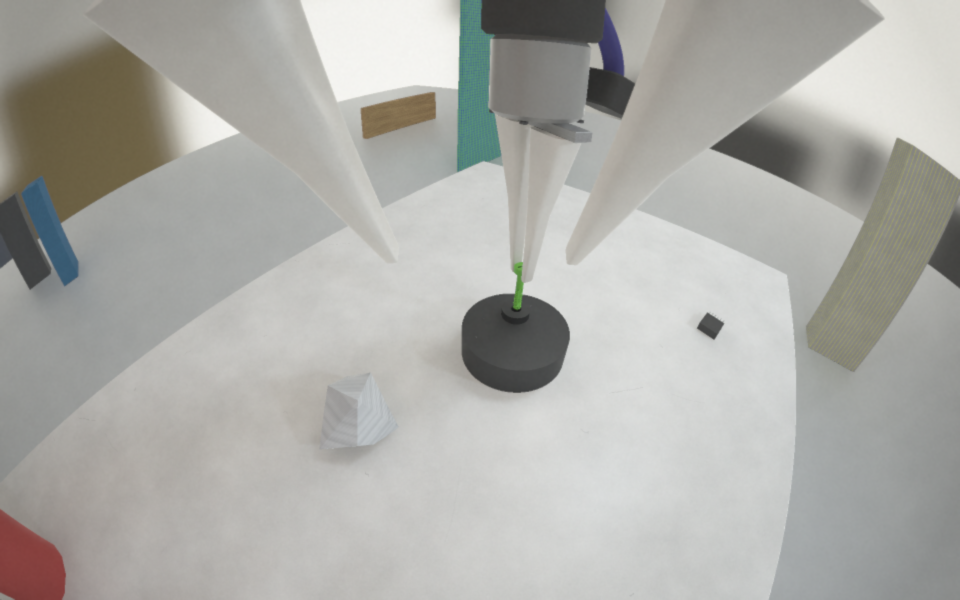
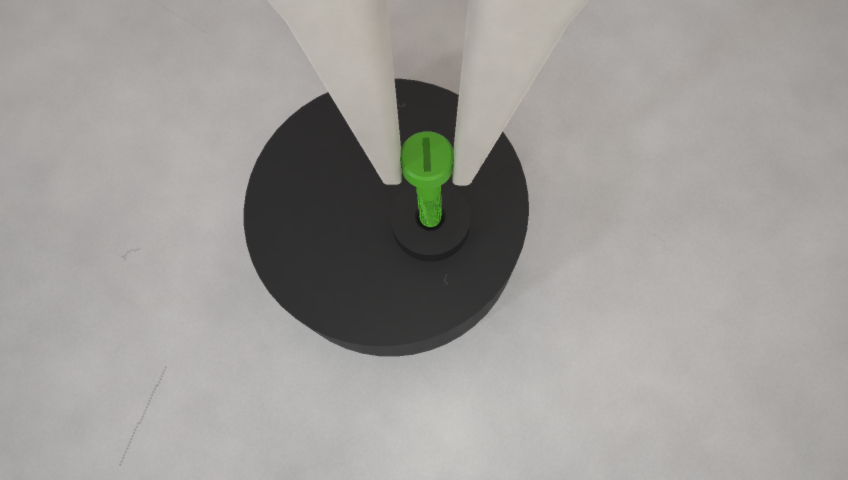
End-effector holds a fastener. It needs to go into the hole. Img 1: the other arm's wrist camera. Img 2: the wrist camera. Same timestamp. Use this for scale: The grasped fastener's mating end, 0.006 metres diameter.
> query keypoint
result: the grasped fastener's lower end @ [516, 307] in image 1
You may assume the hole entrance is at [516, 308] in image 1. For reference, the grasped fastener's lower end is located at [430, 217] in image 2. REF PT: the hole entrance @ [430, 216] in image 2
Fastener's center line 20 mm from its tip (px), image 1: [519, 286]
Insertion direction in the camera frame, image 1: [-0.04, 0.76, 0.65]
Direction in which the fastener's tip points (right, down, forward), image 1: [-0.04, 0.76, 0.65]
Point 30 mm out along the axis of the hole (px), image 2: [427, 170]
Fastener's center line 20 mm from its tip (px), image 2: [428, 188]
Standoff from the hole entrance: 1 mm
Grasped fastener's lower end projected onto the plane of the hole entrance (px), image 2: [430, 218]
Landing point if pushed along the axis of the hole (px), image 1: [516, 308]
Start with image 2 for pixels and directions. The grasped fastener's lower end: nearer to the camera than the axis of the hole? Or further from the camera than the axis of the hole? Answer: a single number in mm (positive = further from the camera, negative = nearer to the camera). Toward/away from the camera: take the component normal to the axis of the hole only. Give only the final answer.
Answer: -1
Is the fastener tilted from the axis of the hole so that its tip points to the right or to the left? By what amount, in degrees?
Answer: 0°
